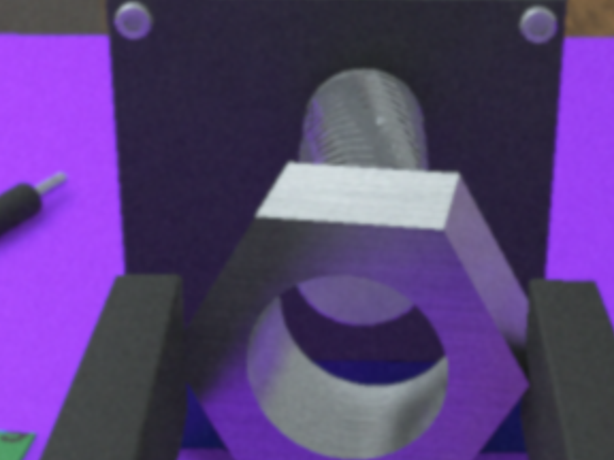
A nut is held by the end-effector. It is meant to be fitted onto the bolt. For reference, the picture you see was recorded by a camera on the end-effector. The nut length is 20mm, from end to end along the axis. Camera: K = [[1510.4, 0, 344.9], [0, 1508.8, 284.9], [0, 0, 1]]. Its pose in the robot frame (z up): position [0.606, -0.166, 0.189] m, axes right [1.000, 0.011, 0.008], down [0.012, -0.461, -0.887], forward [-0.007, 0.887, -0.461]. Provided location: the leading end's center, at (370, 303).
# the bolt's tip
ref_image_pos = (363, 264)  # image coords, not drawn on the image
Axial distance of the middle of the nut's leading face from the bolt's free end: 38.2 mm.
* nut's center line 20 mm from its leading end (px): (346, 368)
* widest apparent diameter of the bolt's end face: 135 px
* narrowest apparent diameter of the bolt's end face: 120 px
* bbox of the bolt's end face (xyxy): [296, 203, 430, 323]
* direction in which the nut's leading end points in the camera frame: [0.16, -0.38, 0.91]
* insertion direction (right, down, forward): [0.01, -0.46, 0.89]
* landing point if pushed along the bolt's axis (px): (369, 189)
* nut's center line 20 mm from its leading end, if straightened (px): (371, 380)
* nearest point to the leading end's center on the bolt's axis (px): (362, 388)

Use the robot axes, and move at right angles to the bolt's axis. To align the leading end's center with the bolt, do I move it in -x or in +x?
-x

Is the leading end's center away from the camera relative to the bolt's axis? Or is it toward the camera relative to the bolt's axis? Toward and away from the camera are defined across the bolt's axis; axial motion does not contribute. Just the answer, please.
toward

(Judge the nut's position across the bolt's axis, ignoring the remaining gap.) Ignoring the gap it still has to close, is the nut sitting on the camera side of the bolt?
Yes

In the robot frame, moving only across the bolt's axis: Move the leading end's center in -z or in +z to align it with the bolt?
-z

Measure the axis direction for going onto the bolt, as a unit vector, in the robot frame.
[0.00, 1.00, 0.00]

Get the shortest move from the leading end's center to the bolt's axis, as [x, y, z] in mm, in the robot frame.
[-0.9, 0.0, -13.3]

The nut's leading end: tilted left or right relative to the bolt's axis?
right

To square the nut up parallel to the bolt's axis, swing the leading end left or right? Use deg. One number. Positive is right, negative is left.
-8.5

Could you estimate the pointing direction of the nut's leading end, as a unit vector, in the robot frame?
[0.15, 0.99, -0.08]

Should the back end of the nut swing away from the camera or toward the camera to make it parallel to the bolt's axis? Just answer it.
away

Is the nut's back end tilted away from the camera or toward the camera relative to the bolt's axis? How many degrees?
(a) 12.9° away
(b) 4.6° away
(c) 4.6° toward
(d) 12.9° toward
c
